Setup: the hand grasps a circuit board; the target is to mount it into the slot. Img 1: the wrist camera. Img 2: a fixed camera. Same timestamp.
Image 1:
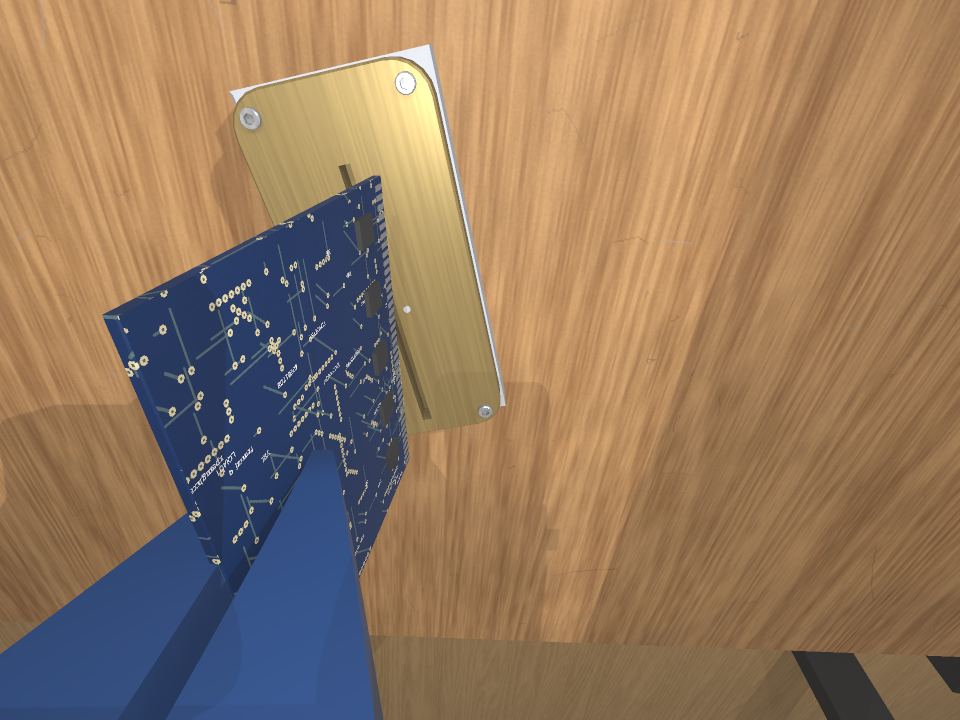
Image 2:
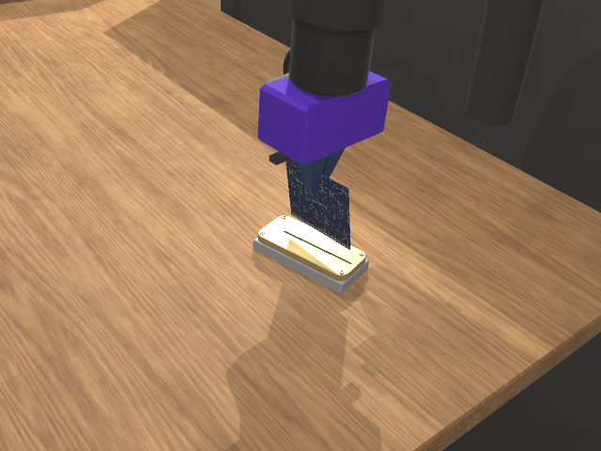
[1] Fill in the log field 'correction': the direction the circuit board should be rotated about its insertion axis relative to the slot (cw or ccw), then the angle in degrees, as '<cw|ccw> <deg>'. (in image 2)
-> ccw 10.6
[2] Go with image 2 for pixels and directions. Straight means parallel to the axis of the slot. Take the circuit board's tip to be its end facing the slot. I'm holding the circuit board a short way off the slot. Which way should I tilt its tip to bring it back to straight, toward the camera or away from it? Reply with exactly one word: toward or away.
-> toward
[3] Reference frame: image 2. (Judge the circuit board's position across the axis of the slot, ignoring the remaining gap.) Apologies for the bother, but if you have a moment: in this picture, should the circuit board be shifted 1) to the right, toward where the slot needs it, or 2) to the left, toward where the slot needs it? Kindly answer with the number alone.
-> 2
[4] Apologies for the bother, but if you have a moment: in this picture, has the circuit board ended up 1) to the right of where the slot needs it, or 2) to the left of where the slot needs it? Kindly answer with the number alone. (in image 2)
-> 1
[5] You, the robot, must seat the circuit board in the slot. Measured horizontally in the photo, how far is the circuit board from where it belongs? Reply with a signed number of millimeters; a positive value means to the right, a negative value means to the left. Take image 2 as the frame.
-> +1.4 mm
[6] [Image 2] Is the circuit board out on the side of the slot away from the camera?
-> Yes
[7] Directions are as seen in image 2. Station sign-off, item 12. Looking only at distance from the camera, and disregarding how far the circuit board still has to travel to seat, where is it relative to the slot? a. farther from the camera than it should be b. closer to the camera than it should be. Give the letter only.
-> a
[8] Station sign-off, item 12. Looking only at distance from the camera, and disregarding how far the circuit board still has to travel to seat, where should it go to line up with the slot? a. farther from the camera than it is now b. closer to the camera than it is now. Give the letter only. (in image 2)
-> b
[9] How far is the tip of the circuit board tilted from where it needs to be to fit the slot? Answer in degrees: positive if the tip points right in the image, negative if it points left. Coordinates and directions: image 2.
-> +8.1°
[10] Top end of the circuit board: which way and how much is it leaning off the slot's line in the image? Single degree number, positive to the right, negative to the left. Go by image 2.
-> -8.1°
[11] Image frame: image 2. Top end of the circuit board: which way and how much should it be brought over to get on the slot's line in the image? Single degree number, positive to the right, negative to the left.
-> 8.1°
